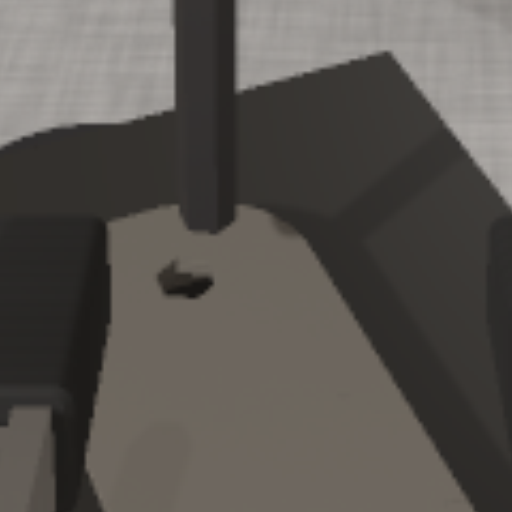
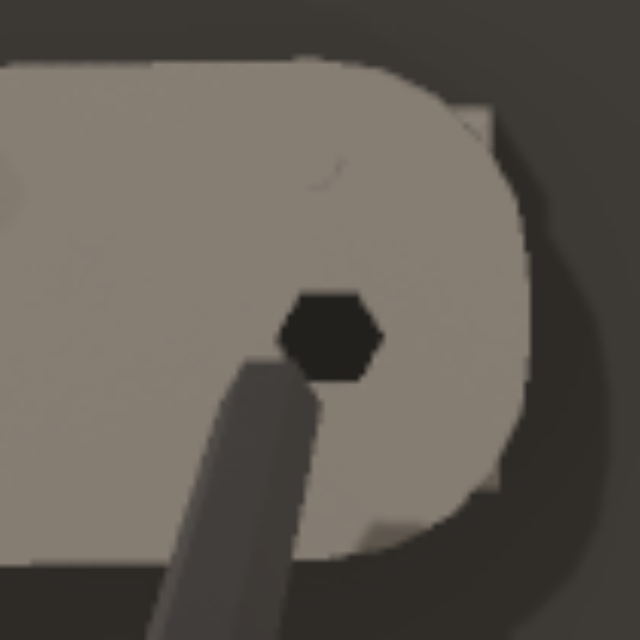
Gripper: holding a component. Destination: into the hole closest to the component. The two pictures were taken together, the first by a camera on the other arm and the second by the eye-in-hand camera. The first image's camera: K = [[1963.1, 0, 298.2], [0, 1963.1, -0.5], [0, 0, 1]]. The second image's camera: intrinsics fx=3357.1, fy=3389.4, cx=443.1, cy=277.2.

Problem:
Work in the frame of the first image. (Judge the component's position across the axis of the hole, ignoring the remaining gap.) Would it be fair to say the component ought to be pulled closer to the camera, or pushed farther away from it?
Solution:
pushed
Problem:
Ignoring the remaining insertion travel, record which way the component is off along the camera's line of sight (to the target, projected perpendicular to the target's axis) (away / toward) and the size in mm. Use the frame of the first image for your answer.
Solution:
Toward, 2.4 mm
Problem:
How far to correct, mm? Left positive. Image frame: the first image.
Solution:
2.7 mm
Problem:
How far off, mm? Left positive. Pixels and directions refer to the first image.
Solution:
-2.7 mm
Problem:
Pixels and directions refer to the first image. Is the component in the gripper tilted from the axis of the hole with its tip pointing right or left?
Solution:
Left
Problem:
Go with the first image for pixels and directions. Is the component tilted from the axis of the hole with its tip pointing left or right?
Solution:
Left
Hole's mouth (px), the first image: (187,278)
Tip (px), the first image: (207,218)
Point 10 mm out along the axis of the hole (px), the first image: (178,201)
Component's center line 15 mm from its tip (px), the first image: (206,93)
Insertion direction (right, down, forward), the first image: [0.05, 0.83, 0.55]
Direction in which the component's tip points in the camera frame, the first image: [-0.01, 0.84, 0.54]
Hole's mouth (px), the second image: (329,340)
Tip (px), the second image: (271,403)
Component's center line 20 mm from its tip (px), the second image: (245,502)
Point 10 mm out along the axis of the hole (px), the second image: (323,370)
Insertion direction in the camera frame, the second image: [0.00, -0.15, 0.99]
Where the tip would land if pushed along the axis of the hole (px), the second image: (279,373)
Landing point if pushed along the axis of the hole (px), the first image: (214,291)
